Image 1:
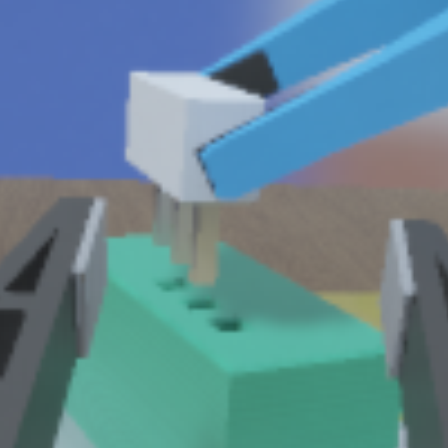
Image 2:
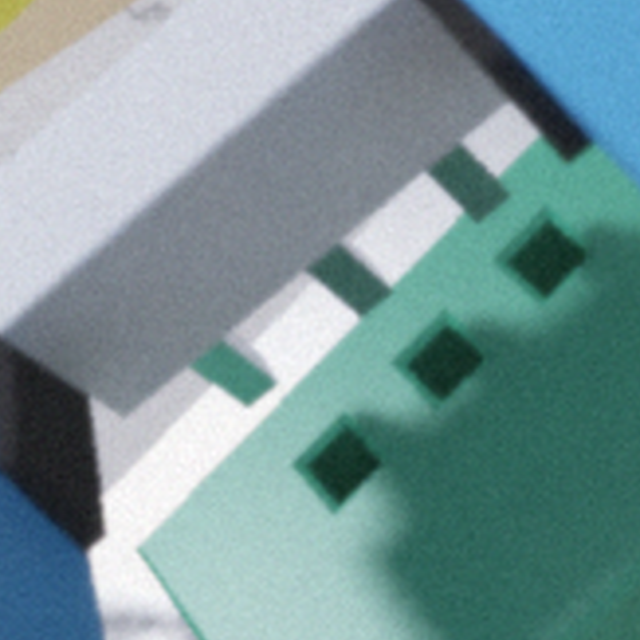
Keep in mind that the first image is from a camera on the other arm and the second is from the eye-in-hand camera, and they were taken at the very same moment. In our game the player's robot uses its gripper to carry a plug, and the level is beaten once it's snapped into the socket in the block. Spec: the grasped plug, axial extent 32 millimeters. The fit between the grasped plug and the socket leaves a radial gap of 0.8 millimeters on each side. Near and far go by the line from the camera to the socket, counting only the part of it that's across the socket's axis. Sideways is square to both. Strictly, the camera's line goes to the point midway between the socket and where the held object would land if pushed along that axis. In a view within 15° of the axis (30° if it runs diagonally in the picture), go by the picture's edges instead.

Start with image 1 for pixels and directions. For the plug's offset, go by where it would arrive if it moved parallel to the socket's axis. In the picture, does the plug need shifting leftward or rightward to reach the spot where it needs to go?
It needs shifting rightward.

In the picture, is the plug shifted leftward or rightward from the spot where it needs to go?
It's shifted leftward.

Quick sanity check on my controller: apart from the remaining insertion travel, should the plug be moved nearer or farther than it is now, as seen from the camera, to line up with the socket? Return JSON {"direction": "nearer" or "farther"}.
{"direction": "farther"}
